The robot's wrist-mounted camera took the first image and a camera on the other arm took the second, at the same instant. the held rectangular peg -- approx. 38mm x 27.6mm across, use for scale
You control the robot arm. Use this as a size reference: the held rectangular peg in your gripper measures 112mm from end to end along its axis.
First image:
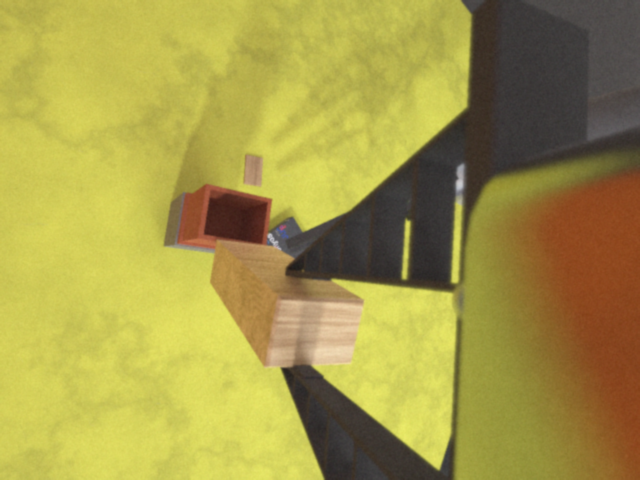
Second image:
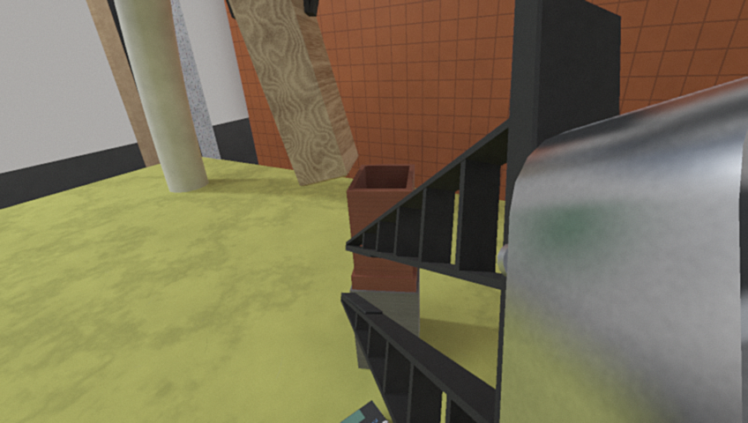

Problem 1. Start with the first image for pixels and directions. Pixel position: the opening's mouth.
(237, 217)

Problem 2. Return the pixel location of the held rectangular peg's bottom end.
(242, 263)

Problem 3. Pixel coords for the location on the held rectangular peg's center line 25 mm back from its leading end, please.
(253, 273)

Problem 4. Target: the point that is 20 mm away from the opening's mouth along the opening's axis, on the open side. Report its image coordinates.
(247, 214)

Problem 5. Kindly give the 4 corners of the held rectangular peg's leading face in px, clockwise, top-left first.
(218, 241), (271, 247), (264, 283), (211, 280)

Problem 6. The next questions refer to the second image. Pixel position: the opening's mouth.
(383, 176)

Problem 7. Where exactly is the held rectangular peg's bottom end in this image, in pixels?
(331, 171)

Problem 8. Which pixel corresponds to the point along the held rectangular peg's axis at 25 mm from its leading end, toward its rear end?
(317, 130)

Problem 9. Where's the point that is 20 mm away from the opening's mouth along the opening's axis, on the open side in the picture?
(381, 143)

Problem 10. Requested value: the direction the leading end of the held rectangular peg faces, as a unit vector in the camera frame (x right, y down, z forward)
[0.27, 0.90, 0.36]

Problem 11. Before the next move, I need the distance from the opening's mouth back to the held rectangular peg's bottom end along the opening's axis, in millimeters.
5

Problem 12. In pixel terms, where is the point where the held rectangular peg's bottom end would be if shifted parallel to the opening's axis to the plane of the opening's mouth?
(332, 179)

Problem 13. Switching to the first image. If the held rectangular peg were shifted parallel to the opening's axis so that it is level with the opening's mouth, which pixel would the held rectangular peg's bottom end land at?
(239, 263)

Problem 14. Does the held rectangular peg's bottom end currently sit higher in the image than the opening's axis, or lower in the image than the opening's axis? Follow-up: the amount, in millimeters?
30 mm lower

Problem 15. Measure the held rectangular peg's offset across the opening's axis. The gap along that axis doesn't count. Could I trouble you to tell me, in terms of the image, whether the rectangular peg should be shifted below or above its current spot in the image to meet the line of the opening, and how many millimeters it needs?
Above, 30 mm

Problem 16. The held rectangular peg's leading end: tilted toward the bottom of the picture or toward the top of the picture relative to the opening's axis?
Up

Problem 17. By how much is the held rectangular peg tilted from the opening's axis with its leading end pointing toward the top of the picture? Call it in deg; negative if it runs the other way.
12

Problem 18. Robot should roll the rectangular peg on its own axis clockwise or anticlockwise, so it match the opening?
clockwise

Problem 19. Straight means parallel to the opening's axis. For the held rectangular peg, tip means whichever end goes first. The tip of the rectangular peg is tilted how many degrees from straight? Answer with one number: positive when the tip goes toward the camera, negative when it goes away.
-4°

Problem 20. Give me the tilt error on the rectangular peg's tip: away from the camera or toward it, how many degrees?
Away from the camera, 4°

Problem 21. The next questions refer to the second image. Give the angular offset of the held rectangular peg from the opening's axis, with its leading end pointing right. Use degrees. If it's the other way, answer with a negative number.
12
